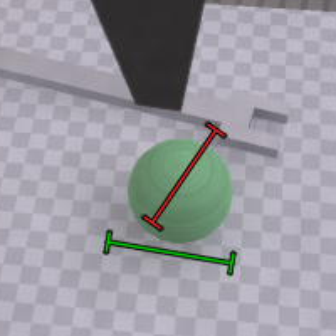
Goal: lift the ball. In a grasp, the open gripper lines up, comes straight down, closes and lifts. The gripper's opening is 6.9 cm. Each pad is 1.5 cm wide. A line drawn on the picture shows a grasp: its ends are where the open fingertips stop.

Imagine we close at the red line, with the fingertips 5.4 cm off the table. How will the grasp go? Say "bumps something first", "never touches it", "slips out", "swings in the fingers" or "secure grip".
slips out
